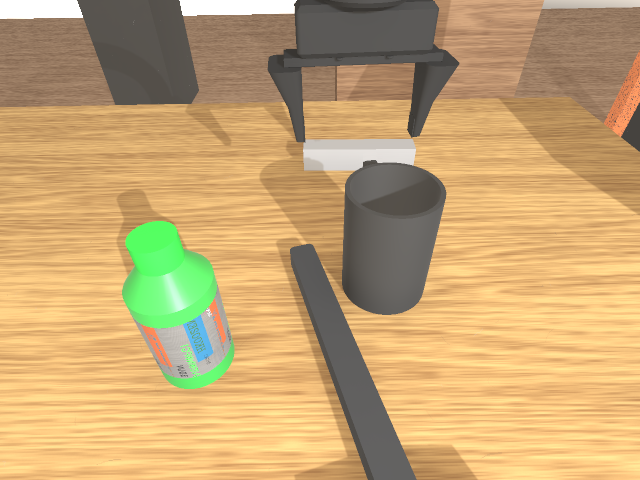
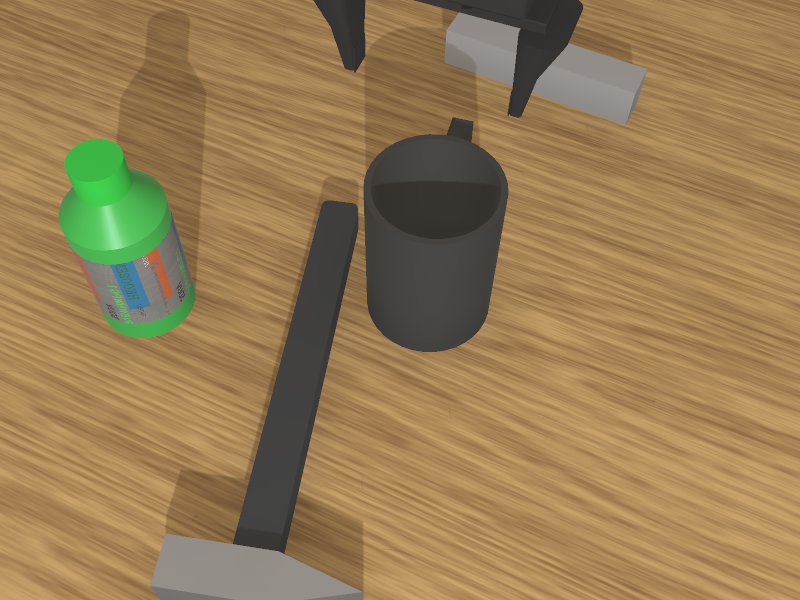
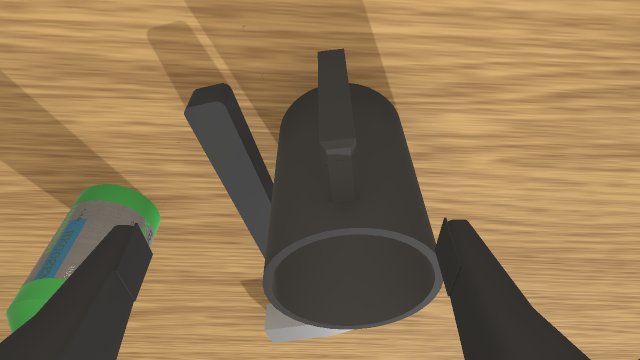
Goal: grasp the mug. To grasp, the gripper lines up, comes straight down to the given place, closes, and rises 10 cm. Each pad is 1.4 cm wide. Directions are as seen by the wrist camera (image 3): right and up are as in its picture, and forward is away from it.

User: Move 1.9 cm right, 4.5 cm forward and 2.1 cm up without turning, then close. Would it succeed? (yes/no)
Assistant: yes

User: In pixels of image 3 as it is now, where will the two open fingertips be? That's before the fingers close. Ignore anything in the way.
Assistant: [243, 169] and [452, 165]

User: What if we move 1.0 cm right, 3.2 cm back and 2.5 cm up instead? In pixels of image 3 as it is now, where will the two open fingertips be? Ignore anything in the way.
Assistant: [121, 142] and [535, 134]

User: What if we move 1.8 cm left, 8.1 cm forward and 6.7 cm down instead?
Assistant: [183, 349] and [353, 346]
